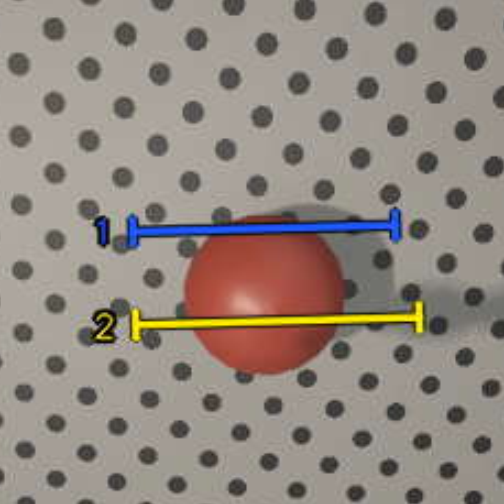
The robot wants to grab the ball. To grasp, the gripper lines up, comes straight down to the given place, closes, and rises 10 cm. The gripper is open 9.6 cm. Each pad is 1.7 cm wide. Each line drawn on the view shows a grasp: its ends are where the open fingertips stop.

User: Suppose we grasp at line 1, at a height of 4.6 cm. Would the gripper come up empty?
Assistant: Yes.
